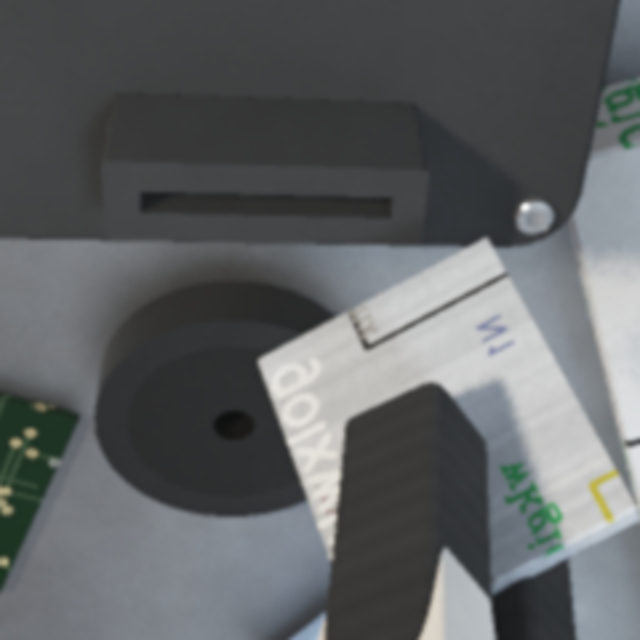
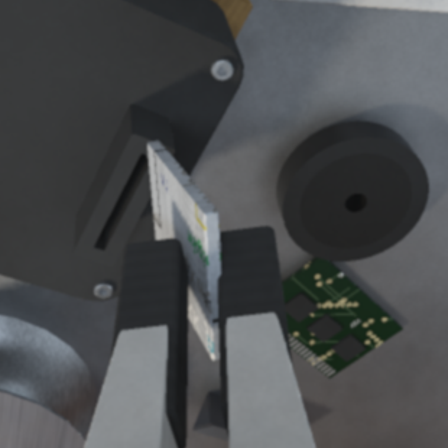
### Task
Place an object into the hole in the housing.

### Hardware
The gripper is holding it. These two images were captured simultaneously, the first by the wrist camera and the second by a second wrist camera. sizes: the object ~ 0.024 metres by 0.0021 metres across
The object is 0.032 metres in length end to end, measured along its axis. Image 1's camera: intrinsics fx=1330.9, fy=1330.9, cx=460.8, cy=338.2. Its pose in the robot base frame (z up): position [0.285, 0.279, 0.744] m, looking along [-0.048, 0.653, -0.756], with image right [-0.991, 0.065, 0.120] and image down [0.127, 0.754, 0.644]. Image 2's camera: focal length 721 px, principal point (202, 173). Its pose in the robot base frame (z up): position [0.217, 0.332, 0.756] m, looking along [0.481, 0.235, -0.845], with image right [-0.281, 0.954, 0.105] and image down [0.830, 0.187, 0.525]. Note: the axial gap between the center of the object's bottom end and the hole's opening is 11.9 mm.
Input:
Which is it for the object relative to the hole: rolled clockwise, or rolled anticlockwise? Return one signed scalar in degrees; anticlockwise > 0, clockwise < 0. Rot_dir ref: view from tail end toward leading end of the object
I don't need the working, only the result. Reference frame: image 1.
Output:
28

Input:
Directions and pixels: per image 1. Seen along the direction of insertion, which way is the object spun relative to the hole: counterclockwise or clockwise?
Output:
It's spun counterclockwise.

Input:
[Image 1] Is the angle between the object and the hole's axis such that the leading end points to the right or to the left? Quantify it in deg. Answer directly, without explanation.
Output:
left, 14°

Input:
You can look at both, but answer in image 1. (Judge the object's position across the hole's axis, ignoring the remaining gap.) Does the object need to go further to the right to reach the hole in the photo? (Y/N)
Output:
N

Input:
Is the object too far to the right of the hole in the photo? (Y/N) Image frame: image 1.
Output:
Y

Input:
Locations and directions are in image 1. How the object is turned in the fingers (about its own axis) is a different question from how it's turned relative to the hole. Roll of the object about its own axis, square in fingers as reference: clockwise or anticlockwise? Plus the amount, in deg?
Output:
clockwise, 7°

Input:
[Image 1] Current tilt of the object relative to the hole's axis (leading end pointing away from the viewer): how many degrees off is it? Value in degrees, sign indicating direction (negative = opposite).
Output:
-8

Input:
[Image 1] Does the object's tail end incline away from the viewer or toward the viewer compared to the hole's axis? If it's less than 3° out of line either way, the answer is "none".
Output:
away

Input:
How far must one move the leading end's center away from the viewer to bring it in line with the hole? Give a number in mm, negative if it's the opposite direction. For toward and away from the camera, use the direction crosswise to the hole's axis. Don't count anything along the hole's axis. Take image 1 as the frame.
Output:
-4

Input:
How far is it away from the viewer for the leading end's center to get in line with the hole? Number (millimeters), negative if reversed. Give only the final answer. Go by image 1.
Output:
-4
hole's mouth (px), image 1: (267, 205)
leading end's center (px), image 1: (375, 304)
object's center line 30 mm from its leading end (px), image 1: (494, 564)
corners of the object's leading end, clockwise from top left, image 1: (257, 358), (486, 236), (492, 249), (267, 370)
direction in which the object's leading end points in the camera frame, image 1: [-0.35, -0.70, 0.62]
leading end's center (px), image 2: (158, 203)
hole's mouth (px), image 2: (122, 204)
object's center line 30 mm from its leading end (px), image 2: (211, 282)
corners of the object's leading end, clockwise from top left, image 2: (146, 142), (158, 140), (168, 261), (157, 263)
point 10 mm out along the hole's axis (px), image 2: (122, 233)
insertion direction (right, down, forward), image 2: [-0.11, -0.53, 0.84]
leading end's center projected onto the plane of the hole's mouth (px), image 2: (154, 169)
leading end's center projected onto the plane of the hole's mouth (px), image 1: (367, 229)
